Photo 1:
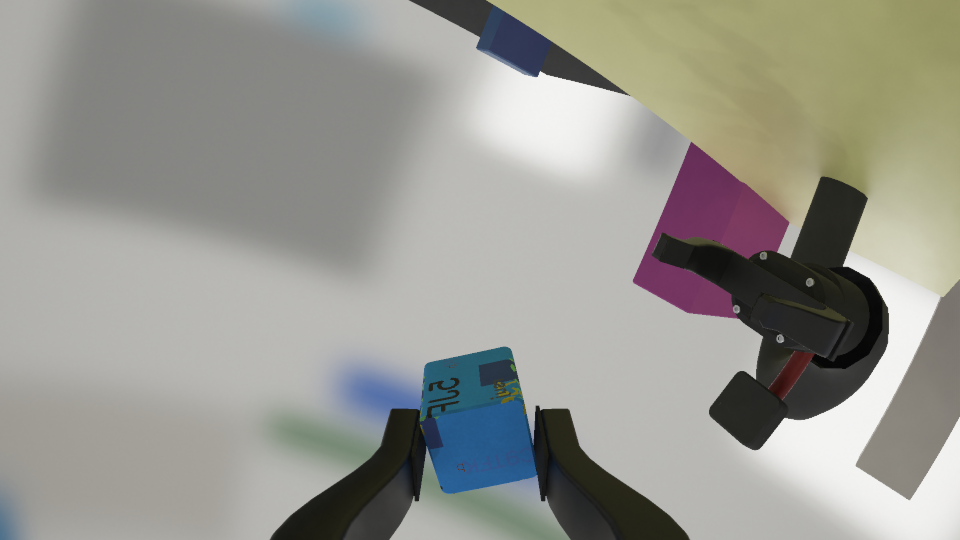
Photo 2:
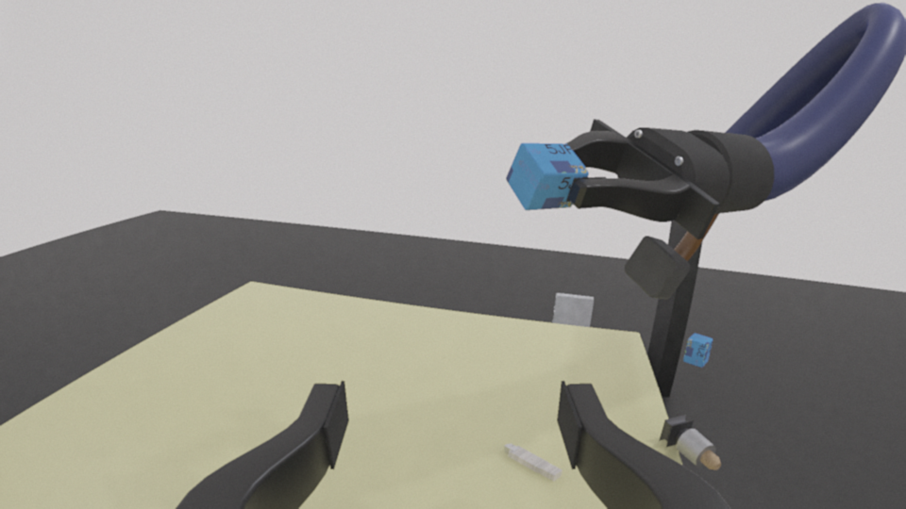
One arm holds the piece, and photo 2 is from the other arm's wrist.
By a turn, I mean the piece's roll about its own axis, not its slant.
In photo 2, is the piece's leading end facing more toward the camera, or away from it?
toward
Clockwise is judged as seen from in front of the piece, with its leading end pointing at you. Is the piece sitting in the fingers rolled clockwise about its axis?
yes
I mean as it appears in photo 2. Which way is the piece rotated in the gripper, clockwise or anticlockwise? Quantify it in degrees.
clockwise, 12°
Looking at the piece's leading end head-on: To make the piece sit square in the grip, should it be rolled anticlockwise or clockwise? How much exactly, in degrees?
anticlockwise, 12°
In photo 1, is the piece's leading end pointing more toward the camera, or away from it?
away
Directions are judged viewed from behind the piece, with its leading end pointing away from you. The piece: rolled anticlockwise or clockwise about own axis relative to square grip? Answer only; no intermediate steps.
anticlockwise
